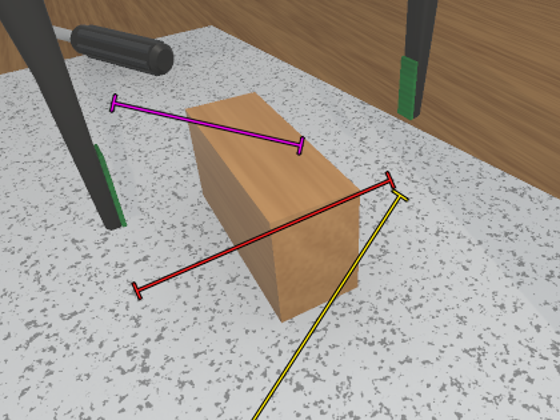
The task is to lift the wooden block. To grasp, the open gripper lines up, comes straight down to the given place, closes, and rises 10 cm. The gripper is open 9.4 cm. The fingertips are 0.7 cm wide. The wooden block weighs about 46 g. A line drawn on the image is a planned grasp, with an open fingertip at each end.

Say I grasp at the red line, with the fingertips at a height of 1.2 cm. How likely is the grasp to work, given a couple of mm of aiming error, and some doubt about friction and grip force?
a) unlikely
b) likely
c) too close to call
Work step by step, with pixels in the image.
Open fingertips: (136, 291) and (390, 180)
Way in: clear.
The fingers overlap it by 2.7 cm from their tips.
Width at the pads: 2.6 cm
Once gripped, the pads press on it head-on.
Weight: about 46 g
Center of mass: (266, 193), 1.1 cm horizontally from the middle of where it's gripped
The pads can hold that.
Answer: b
